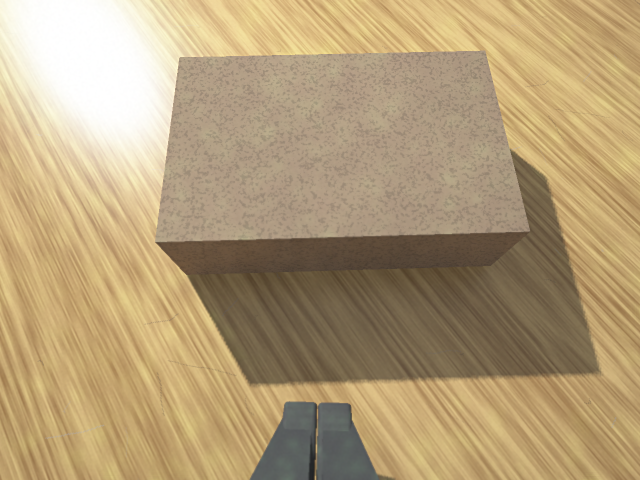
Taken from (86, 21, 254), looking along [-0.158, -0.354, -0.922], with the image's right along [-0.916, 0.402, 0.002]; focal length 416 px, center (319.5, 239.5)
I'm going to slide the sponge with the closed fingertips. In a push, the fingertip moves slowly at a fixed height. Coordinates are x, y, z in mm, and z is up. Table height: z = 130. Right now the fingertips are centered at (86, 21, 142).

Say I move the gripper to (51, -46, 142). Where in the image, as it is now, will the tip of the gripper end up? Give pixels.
(335, 159)

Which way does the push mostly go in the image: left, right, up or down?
up

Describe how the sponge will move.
It slides along with almost no turn.
